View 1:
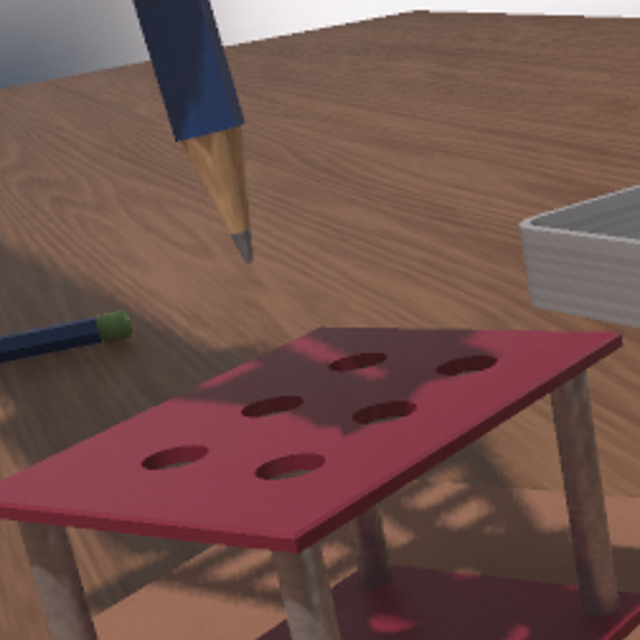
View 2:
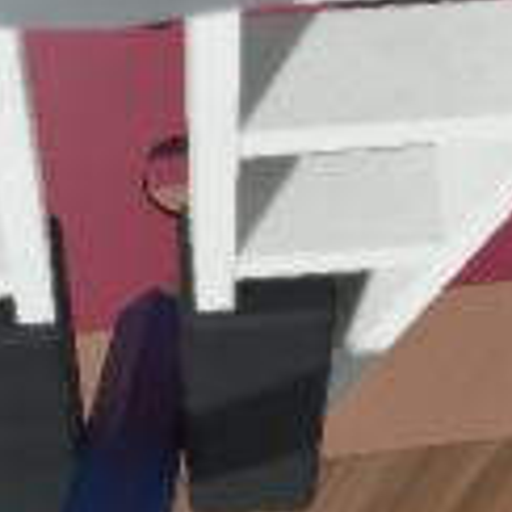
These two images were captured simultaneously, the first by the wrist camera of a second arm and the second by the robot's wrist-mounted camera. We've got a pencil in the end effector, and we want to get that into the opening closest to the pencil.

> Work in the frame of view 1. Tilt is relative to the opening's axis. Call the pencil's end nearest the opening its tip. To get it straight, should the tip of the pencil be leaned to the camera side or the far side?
Lean it 4° to the far side.
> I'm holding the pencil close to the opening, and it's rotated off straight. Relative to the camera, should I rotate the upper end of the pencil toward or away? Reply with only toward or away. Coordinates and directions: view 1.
toward
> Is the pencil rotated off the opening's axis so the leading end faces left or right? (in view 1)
right
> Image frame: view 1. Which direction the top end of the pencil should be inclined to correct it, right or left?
It should be inclined to the right.
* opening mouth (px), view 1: (290, 466)
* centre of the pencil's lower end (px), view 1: (249, 263)
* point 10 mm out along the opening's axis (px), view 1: (270, 378)
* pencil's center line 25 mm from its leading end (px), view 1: (174, 11)
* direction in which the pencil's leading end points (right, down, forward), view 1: [0.23, 0.91, 0.34]
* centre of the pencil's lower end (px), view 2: (170, 282)
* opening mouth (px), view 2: (183, 178)
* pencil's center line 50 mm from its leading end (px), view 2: (119, 508)
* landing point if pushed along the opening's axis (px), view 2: (184, 186)
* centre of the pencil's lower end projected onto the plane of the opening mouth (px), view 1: (295, 466)
